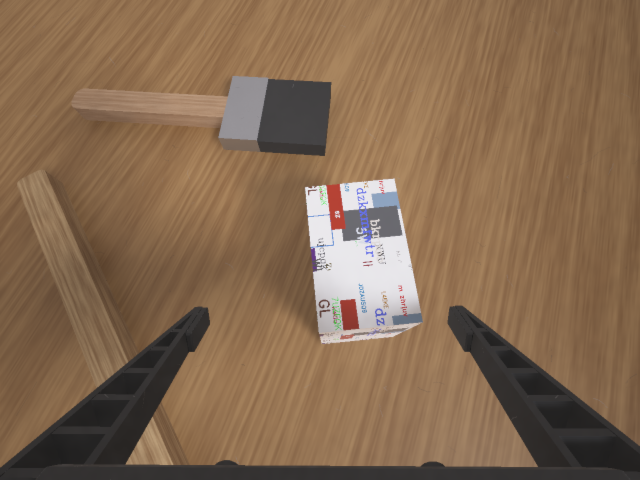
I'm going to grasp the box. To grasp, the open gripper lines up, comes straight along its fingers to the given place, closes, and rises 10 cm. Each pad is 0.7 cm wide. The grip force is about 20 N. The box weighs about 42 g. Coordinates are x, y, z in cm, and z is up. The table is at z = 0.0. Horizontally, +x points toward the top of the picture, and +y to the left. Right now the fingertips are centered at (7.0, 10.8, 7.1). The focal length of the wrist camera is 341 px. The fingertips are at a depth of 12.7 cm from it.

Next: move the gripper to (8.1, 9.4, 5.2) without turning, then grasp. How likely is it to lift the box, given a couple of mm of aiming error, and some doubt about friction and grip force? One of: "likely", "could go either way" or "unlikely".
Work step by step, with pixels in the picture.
Open fingertips: (257, 295) and (461, 294)
Their height above the table: 5.2 cm
Way in: clear.
The fingers overlap it by 2.1 cm from their tips.
Width at the pads: 4.0 cm
Once gripped, the pads press on it head-on.
Weight: about 42 g
Center of mass: (353, 270)
The pads can hold that.
Answer: likely
